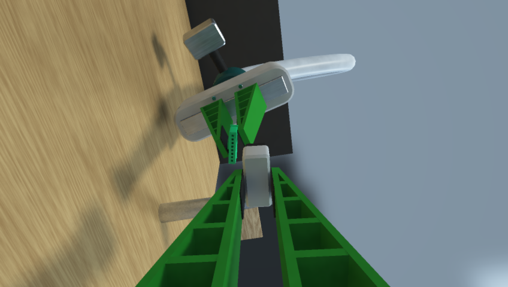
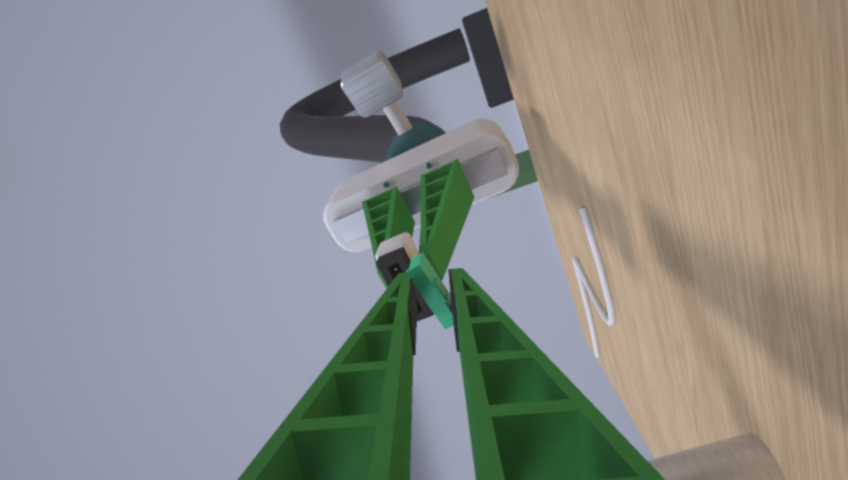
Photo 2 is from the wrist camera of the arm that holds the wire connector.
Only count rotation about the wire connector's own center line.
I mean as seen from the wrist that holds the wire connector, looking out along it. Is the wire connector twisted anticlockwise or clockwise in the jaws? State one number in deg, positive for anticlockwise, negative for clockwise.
27
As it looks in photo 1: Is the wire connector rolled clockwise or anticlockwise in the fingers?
Clockwise
